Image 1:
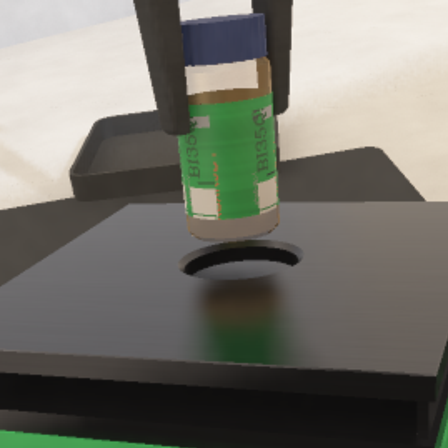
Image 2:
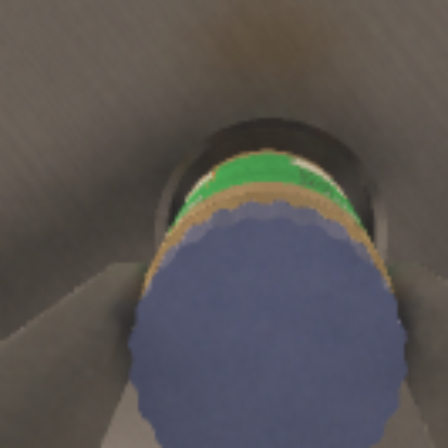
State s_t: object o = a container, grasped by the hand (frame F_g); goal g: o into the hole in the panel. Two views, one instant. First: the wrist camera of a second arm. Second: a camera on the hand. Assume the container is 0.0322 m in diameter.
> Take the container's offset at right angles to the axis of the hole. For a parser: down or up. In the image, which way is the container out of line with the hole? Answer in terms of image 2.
up

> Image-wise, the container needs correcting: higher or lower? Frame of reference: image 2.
Lower
